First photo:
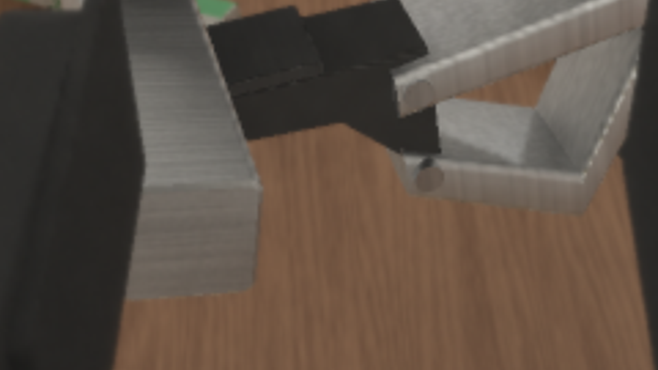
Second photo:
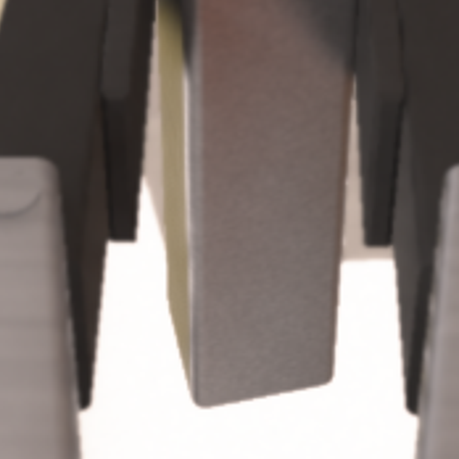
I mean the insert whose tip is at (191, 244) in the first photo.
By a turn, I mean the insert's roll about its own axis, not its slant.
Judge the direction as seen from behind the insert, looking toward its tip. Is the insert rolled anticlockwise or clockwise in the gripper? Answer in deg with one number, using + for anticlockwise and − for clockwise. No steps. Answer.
14
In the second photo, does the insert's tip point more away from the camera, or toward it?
away
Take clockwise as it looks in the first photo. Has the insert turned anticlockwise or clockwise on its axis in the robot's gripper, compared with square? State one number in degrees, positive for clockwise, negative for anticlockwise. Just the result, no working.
14
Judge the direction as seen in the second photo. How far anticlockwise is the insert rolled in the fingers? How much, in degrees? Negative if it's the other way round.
14
